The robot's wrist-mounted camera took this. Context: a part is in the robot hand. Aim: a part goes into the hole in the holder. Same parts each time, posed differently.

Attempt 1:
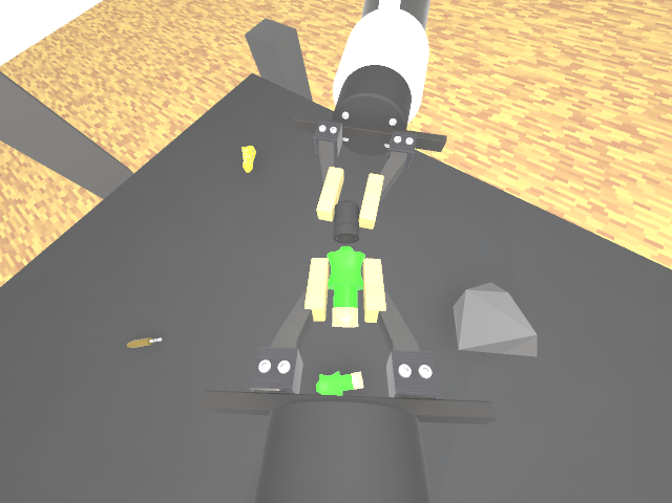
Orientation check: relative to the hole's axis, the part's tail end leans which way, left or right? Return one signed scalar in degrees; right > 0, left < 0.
0

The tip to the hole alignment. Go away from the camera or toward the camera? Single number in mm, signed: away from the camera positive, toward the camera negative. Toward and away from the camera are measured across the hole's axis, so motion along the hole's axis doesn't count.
0.0

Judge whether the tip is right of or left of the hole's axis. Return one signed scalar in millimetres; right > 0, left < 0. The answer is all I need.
0.0
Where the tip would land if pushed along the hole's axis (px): (346, 238)

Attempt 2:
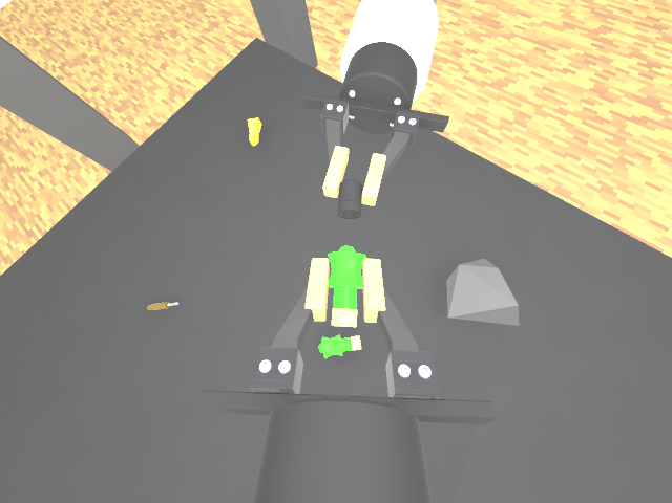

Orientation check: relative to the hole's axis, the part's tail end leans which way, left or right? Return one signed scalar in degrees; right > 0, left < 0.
0

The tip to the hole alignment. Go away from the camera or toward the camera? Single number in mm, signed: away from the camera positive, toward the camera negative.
11.7

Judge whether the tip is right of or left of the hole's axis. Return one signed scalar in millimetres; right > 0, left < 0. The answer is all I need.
-0.6
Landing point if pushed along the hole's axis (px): (348, 207)

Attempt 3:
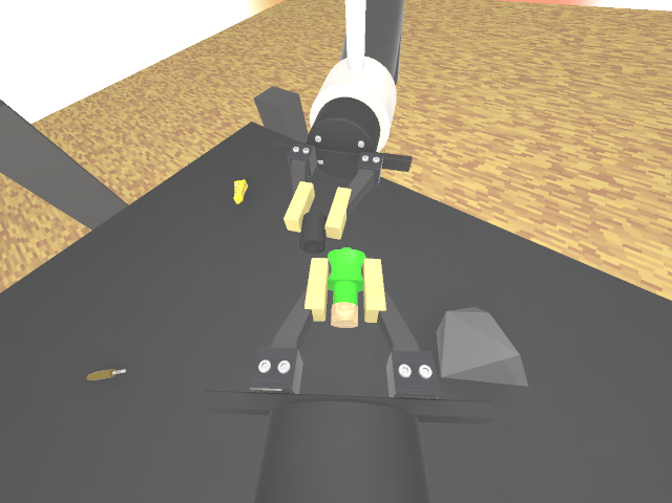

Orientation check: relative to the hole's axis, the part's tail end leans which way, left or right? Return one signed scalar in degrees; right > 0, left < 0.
-1

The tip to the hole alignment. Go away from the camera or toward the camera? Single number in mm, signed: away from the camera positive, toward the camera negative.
-0.7

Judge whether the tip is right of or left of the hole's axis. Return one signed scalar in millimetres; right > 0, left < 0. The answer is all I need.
22.0
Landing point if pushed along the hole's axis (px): (346, 249)

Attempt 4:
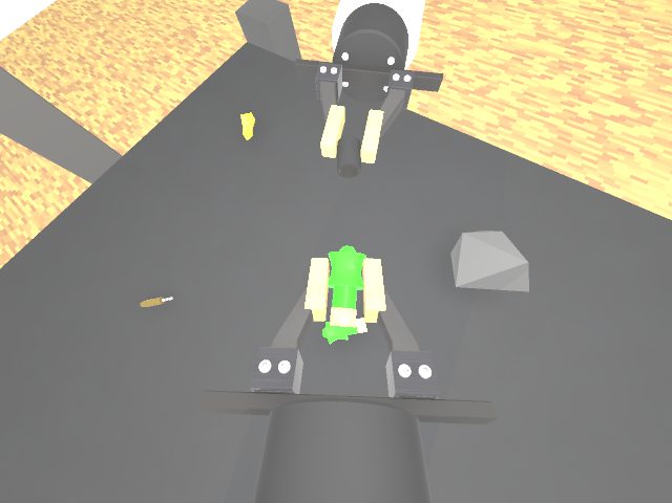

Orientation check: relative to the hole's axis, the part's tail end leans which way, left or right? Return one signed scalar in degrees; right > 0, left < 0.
-5

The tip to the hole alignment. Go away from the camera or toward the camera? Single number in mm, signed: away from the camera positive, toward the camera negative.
-3.9

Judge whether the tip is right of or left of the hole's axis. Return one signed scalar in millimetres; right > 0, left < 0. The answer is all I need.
-1.7
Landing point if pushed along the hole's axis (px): (346, 174)

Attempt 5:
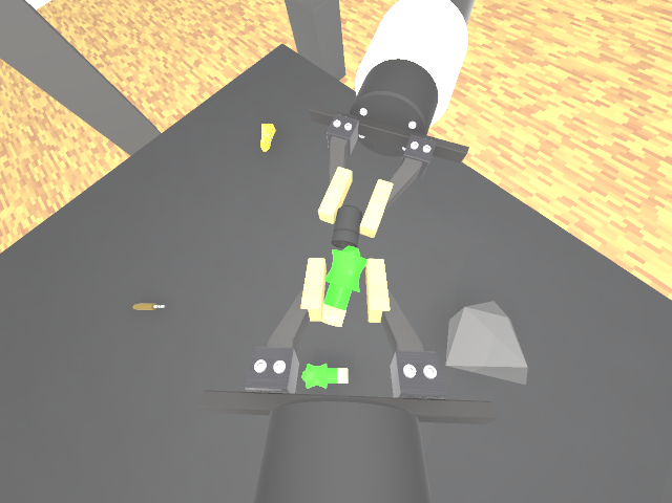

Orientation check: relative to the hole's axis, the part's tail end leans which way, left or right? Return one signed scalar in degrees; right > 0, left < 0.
-8

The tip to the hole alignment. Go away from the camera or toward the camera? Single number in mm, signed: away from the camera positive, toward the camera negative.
0.2

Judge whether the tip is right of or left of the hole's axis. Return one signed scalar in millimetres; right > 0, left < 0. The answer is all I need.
5.7
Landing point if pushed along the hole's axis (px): (353, 246)

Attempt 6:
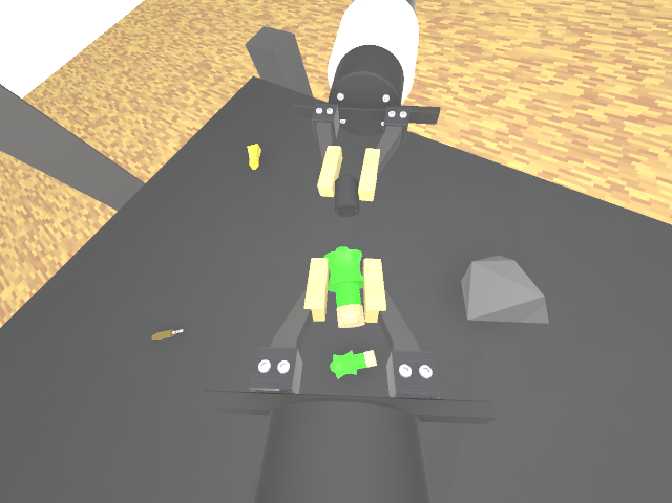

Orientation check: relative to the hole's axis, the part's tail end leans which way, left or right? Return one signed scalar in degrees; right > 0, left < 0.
5

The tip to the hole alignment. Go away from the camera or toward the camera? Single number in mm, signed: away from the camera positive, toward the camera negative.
-0.9

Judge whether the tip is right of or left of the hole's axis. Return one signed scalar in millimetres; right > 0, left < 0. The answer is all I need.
-4.1
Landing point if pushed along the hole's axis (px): (341, 212)

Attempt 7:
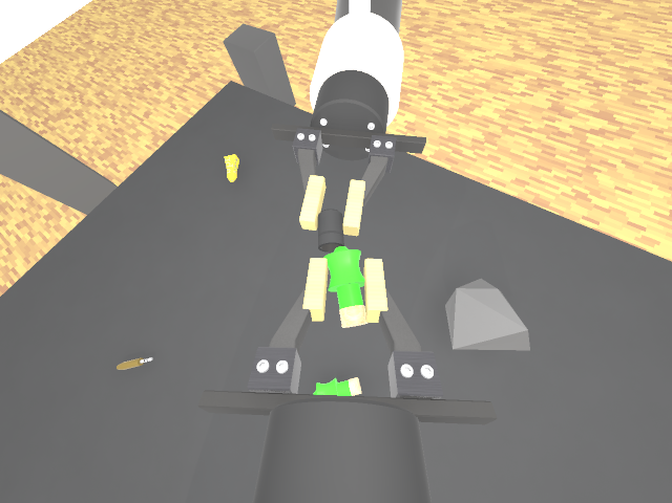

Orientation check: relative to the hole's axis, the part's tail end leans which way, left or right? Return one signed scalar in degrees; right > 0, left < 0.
7

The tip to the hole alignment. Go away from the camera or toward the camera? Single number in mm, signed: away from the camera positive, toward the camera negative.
-0.5

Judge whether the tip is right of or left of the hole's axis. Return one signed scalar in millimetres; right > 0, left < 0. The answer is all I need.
5.8
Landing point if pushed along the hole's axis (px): (340, 247)

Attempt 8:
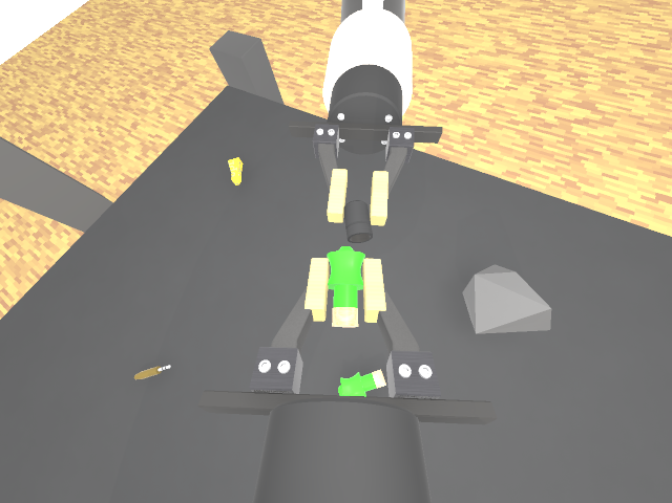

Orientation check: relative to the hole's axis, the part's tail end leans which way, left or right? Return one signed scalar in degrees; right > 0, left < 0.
-8

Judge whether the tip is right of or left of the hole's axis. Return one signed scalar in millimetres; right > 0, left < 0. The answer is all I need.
-9.6
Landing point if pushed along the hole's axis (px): (345, 239)
